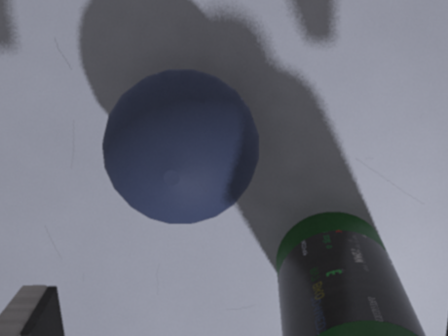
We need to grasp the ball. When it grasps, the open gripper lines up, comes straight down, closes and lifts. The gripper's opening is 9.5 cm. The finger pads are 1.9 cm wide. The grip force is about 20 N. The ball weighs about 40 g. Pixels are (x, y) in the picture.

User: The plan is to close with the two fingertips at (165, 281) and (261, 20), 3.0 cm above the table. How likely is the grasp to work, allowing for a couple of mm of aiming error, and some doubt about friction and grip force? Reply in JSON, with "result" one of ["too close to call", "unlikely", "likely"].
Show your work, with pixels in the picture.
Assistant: Way in: clear.
The fingers overlap it by 2.0 cm from their tips.
Width at the pads: 4.8 cm
Once gripped, the pads press on it about 10° from head-on.
Weight: about 40 g
Center of mass: (182, 146), 0.9 cm horizontally from the middle of where it's gripped
The pads can hold that.
Answer: {"result": "likely"}
